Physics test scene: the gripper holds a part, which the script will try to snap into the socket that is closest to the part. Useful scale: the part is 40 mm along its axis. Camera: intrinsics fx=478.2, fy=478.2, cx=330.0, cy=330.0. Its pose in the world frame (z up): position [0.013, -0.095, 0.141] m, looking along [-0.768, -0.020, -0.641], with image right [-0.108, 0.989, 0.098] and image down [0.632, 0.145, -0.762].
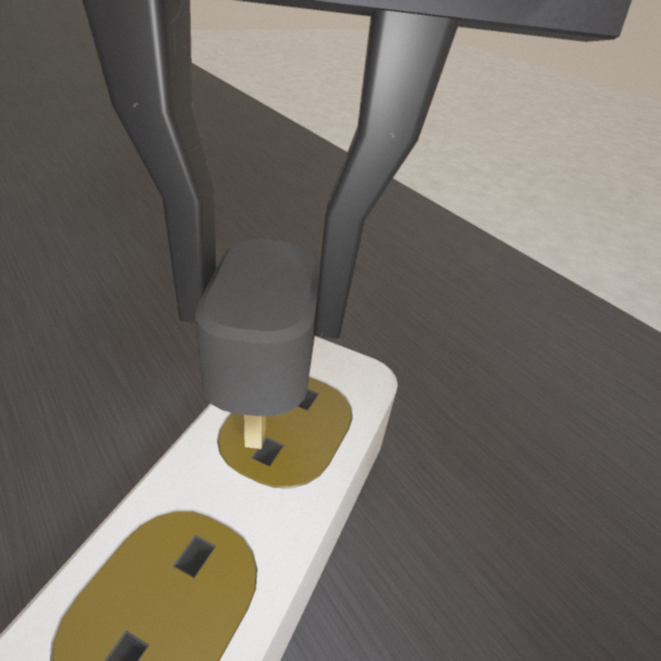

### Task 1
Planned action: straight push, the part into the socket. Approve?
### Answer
No. Tilt the part's top 3 degrees nearer to the camera, pivoting on its leading end. Twist it 21 degrees clockwise, as seen from its top. Shift the part 7 mm to the right and 2 mm further from the camera. Then push it straight in.

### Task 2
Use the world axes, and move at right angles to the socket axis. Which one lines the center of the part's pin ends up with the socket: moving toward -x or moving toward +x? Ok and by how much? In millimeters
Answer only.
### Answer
-x, 3 mm

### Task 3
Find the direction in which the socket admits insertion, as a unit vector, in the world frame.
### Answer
[0.00, 0.00, -1.00]

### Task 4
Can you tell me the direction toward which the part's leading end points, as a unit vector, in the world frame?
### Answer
[0.05, 0.01, -1.00]
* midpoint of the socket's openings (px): (287, 423)
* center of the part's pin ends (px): (263, 407)
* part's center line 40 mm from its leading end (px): (264, 280)
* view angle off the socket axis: 39 degrees
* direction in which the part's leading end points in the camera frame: [-0.09, 0.79, 0.60]
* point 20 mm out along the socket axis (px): (290, 374)
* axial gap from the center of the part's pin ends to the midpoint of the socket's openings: 10 mm
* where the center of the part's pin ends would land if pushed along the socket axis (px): (262, 429)
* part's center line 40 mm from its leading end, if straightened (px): (264, 285)
